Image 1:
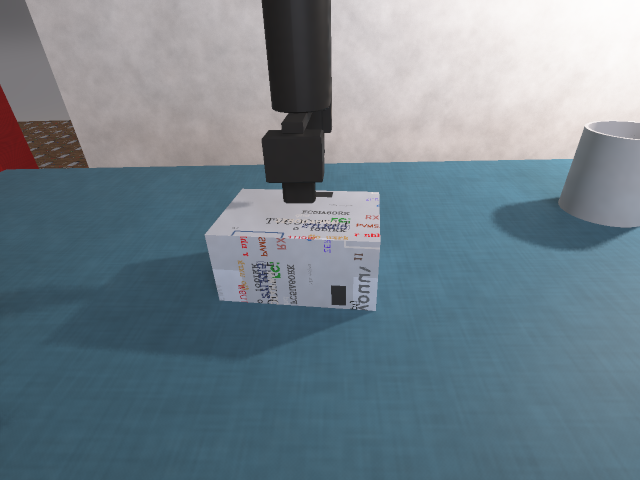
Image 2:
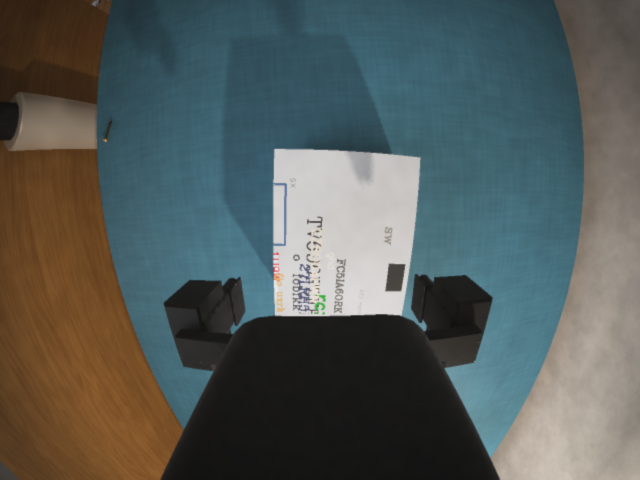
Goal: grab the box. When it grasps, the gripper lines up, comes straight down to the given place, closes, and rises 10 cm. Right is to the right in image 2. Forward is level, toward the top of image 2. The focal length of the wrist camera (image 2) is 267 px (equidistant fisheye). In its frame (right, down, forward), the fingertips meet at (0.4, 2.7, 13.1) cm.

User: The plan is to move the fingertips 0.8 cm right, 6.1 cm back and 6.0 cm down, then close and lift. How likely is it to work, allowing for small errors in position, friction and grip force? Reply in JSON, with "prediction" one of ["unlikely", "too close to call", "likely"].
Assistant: {"prediction": "too close to call"}

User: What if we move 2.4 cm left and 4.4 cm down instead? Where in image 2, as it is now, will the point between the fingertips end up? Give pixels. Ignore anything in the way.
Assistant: (290, 264)

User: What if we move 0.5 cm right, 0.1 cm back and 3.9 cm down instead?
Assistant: (335, 269)

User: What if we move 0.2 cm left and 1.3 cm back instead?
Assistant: (323, 317)

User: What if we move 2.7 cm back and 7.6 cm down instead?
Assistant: (327, 283)
